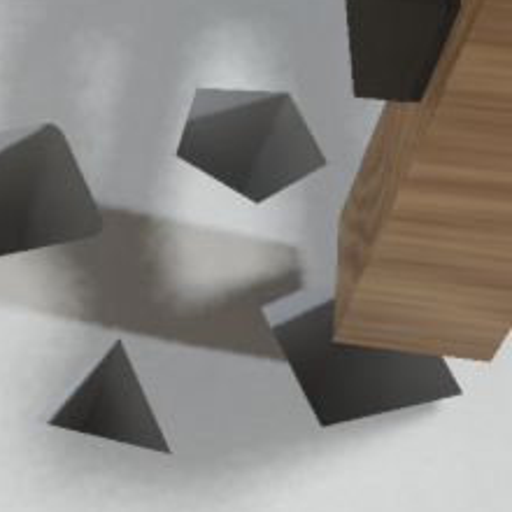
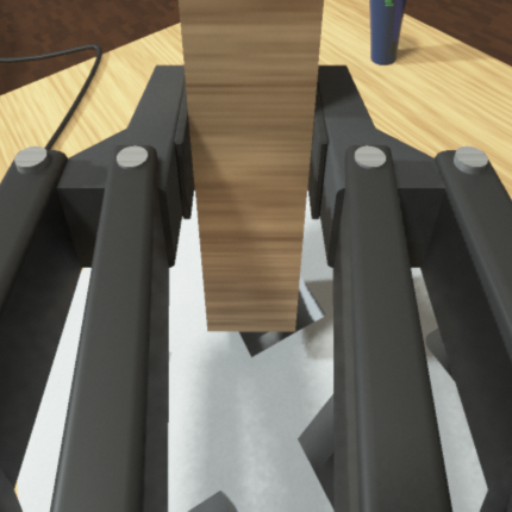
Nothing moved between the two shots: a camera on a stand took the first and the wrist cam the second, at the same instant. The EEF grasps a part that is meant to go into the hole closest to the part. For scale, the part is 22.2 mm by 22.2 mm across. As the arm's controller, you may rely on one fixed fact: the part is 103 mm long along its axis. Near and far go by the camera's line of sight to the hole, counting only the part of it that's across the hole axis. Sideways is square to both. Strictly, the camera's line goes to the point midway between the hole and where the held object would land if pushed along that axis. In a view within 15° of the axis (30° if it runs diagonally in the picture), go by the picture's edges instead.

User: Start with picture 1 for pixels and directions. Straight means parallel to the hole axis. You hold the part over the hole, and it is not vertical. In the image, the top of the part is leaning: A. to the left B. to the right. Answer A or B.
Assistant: A

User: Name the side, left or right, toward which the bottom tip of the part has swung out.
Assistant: right

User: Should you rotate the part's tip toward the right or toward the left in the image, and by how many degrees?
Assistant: Toward the left, 4°

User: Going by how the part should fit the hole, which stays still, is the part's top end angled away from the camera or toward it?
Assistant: The top end is angled 5 degrees toward the camera.

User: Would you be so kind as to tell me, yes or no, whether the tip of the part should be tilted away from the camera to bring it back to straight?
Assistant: No

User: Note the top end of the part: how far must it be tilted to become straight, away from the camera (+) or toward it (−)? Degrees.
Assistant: 5°

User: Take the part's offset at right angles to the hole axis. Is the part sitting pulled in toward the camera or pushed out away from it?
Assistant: Pushed out away from the camera, 6 mm.

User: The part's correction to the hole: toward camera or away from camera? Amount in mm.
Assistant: Toward camera, 6 mm.

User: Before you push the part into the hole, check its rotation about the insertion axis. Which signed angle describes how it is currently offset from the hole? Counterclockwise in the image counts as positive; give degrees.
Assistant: -27°

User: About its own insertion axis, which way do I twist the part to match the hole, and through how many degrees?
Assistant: Counterclockwise, through 27 degrees.

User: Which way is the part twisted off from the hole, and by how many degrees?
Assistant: Clockwise, 27°

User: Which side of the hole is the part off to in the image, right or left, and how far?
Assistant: Right, 2 mm
